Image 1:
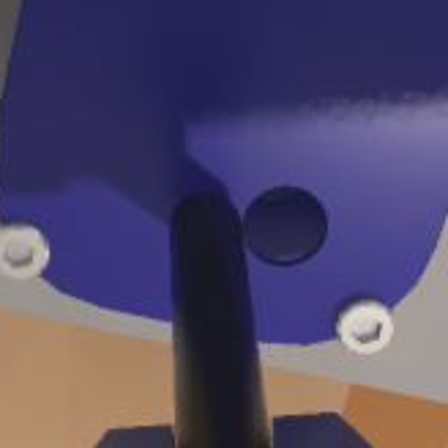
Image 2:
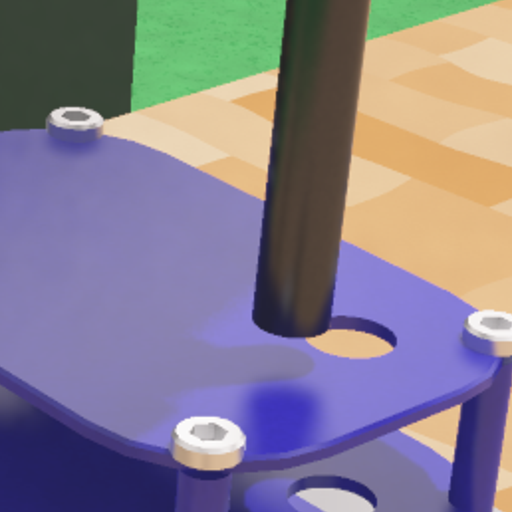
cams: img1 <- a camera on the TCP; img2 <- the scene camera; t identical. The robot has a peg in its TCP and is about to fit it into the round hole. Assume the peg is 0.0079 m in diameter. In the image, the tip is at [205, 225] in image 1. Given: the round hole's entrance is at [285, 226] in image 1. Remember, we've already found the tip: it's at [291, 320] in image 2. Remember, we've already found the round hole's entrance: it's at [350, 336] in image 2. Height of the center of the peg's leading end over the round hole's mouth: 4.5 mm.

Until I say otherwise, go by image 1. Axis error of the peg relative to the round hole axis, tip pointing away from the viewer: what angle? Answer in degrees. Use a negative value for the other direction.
-1
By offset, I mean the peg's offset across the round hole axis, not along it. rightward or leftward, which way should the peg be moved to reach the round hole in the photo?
rightward
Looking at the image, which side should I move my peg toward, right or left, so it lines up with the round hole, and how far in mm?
Right, 9 mm
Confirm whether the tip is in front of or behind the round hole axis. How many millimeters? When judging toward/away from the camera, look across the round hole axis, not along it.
In front, 3 mm
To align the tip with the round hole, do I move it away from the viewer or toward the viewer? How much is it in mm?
Away, 3 mm
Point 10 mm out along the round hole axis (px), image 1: [292, 262]
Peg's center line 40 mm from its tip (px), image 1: [220, 407]
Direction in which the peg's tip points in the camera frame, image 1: [-0.01, -0.38, 0.93]
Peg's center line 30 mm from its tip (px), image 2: [324, 34]
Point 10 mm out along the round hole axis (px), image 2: [360, 248]
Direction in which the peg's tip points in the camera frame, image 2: [-0.12, 0.90, 0.42]
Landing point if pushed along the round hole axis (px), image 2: [286, 360]
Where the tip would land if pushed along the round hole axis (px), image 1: [204, 210]
